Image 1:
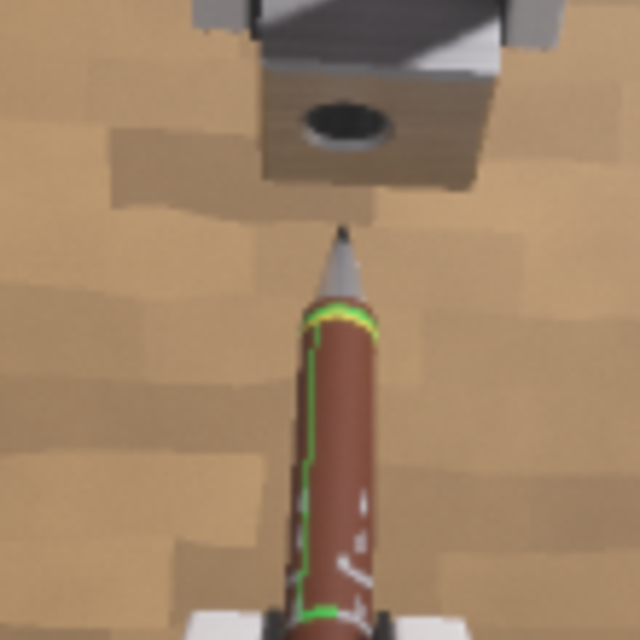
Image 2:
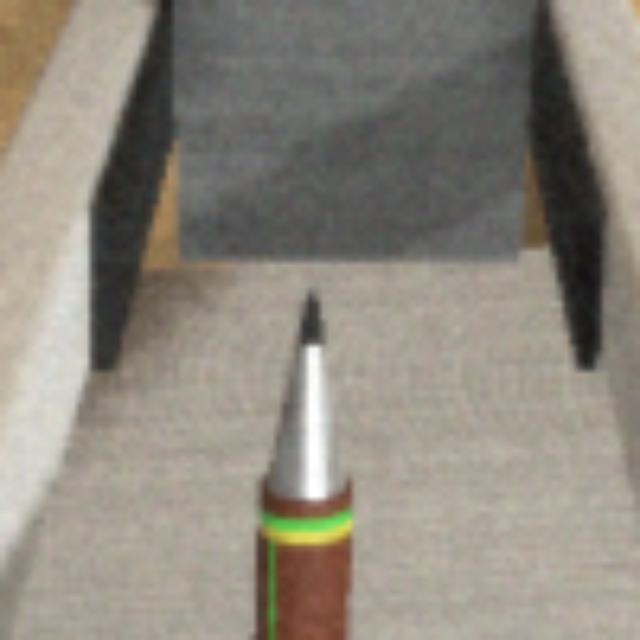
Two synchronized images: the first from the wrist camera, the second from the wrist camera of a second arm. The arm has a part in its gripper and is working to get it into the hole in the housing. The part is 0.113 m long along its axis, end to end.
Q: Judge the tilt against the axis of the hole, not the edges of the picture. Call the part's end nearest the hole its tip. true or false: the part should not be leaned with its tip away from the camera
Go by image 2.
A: true
